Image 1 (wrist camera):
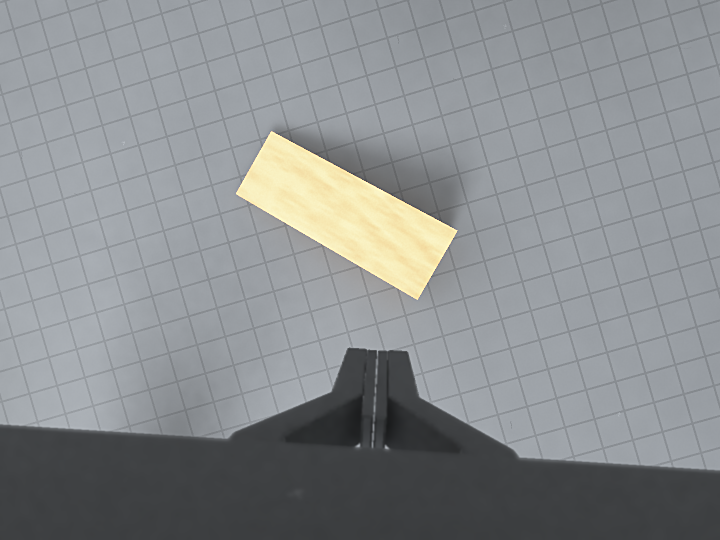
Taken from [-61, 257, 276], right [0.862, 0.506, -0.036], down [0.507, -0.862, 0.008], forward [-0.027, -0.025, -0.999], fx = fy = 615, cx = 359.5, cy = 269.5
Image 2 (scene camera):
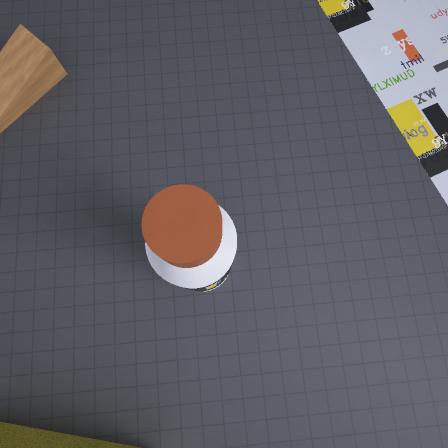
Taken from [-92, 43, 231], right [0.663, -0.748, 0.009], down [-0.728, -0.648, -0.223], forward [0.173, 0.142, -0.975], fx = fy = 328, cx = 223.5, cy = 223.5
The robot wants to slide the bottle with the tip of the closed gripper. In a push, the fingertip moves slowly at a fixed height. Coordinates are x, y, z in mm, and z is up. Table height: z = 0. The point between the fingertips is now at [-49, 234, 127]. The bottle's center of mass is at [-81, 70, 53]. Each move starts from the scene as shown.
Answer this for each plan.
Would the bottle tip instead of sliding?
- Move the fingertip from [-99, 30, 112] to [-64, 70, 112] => Yes
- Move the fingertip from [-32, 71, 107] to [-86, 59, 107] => Yes
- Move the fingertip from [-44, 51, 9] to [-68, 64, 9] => No
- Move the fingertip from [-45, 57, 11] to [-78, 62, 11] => No
